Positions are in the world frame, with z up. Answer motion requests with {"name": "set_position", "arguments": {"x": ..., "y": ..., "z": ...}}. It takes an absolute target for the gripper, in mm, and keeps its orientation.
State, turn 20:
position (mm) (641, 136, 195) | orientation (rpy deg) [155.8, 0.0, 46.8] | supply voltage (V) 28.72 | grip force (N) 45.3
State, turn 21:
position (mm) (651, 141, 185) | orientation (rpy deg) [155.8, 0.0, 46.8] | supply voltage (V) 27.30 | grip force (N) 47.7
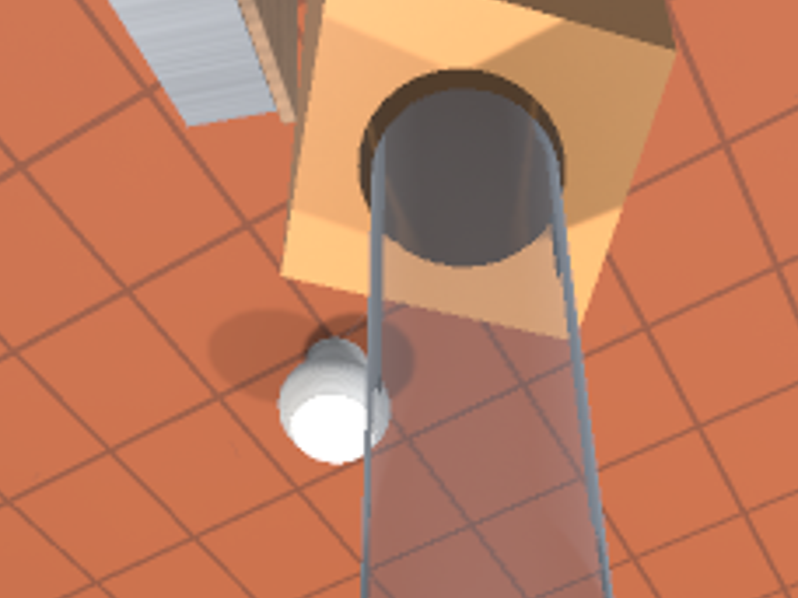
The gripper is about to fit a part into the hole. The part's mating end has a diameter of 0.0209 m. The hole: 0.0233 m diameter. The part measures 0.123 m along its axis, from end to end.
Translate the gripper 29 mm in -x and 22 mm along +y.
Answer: {"name": "set_position", "arguments": {"x": 622, "y": 163, "z": 185}}
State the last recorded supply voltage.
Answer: 27.30 V
